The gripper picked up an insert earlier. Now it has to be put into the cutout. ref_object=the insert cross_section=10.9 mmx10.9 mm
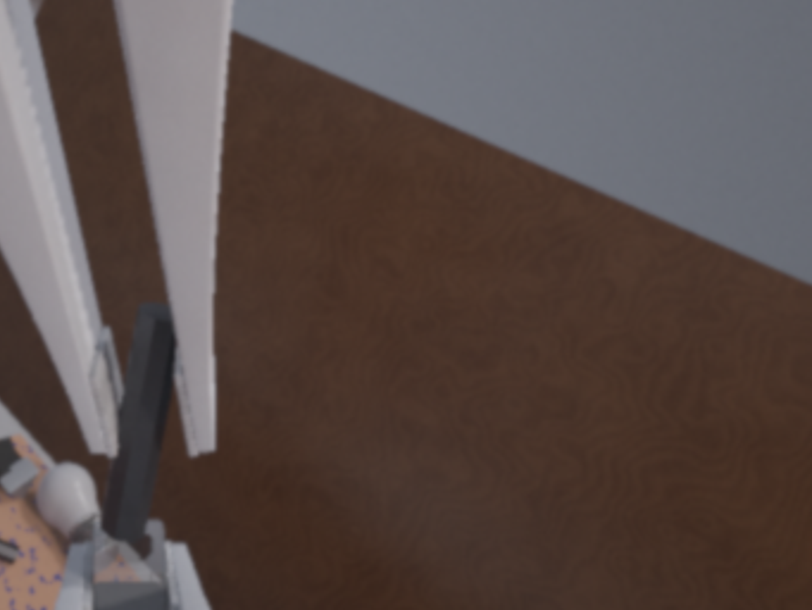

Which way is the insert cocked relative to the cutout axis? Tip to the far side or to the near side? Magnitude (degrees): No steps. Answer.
0°
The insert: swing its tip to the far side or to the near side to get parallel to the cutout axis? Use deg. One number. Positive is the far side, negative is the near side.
0
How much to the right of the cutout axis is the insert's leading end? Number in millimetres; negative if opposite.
-1.7
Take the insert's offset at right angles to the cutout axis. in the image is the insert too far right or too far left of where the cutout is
too far left
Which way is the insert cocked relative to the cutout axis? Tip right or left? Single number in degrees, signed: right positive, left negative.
-9
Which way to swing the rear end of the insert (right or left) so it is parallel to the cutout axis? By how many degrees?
Left, 9°
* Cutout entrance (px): (129, 544)
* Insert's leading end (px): (122, 525)
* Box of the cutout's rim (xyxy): [105, 528, 152, 562]
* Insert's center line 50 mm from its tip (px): (157, 334)
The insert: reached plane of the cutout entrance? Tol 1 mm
No
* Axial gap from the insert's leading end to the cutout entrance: 4.4 mm
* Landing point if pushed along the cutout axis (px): (122, 542)
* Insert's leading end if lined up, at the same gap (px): (129, 528)
